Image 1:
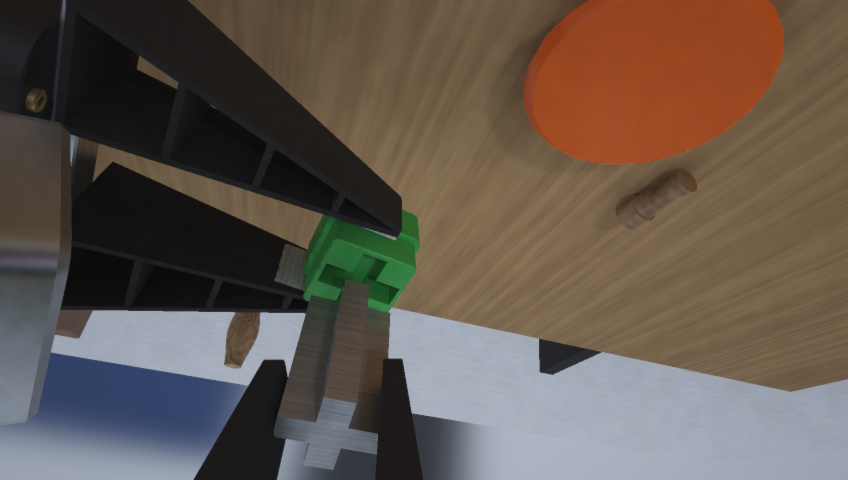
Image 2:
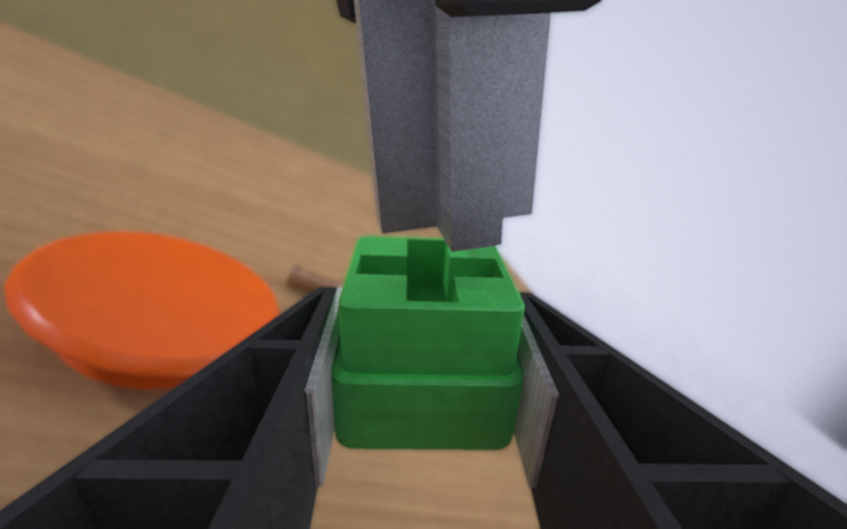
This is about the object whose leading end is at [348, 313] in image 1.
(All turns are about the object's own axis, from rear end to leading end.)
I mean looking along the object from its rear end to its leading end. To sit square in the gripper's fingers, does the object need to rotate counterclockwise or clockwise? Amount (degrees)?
Counterclockwise, 16.5 degrees
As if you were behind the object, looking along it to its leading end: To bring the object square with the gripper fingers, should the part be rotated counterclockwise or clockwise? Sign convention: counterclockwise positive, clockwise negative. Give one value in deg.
16.5
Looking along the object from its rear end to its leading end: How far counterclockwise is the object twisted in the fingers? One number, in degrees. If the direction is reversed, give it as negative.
-16.5
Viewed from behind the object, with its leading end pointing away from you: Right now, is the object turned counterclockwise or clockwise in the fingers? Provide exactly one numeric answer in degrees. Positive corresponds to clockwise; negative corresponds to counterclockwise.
16.5
